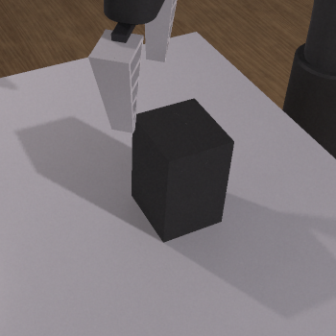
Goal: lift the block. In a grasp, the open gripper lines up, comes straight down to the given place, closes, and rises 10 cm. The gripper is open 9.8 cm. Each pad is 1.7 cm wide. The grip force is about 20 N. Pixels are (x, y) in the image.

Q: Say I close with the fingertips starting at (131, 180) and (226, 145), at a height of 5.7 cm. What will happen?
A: It's held firmly, and lifts cleanly.
